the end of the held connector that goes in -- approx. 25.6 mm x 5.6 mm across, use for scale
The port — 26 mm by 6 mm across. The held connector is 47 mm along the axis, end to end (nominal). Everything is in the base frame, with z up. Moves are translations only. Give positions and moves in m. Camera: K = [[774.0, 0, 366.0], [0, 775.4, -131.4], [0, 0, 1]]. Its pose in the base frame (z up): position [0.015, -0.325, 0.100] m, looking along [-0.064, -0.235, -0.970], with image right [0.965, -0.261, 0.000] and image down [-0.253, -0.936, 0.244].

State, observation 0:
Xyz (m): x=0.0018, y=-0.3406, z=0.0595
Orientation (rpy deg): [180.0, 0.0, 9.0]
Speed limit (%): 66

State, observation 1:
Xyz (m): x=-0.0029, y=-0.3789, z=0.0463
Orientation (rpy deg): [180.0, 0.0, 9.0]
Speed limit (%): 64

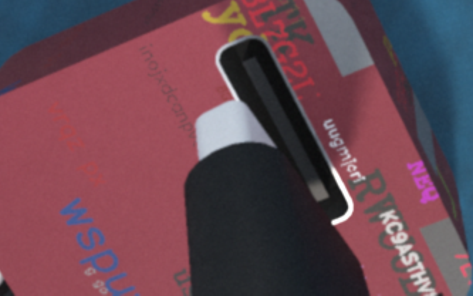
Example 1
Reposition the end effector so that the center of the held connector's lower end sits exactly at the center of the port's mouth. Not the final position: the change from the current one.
x=0.0013, y=0.0005, z=-0.0072
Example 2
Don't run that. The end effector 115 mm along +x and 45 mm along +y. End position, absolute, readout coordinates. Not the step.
x=0.1121, y=-0.3339, z=0.0463
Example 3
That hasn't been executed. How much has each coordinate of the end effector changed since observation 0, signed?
x=-0.0047, y=-0.0383, z=-0.0132
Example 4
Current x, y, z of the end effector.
x=-0.0029, y=-0.3789, z=0.0463
